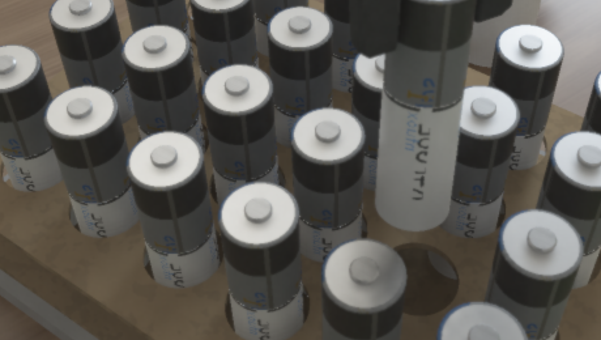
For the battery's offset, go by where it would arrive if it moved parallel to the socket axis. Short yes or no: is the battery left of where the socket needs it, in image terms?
Yes

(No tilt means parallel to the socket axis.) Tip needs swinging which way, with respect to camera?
Away from the camera.

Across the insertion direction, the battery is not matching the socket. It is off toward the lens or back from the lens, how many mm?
Back from the lens, 3.4 mm.
